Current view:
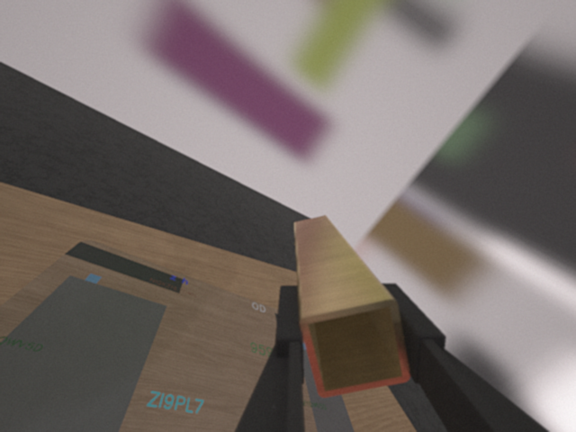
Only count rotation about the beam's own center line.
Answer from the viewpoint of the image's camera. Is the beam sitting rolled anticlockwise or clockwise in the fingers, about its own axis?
anticlockwise
